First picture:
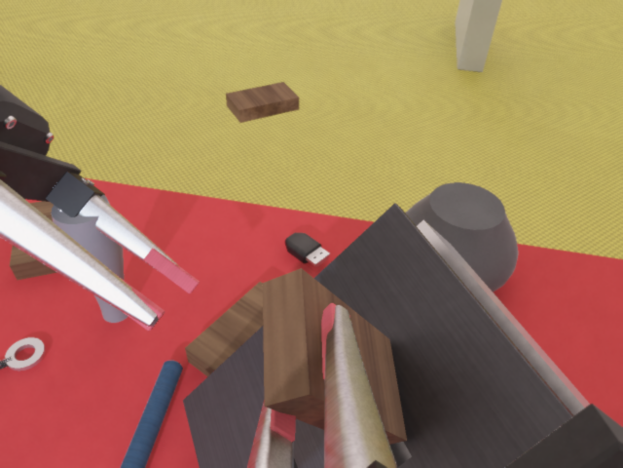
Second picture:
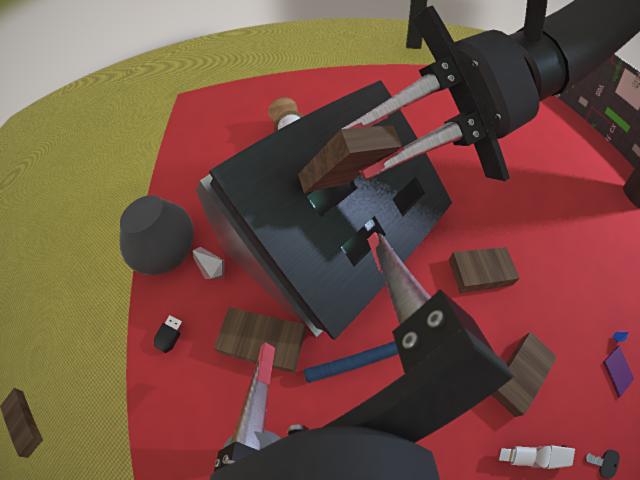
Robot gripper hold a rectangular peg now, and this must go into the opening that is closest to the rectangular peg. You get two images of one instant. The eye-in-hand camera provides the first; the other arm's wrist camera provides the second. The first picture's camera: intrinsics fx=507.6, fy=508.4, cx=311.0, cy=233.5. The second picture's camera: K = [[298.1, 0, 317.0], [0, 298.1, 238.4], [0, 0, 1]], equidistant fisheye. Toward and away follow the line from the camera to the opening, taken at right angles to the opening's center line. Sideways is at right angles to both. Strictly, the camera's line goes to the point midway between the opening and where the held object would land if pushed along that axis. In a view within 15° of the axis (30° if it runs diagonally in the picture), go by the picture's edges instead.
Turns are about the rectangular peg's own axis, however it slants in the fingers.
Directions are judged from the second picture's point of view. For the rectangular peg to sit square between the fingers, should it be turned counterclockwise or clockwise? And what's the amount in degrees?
20.9 degrees counterclockwise

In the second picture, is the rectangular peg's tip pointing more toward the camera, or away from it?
Away

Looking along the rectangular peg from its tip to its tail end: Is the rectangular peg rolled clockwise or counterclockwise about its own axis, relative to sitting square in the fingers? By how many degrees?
20.9 degrees counterclockwise

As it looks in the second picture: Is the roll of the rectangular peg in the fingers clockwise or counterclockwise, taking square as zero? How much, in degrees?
20.9 degrees clockwise

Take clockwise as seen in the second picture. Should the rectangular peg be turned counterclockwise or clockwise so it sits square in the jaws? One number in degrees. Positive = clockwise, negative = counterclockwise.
-20.9
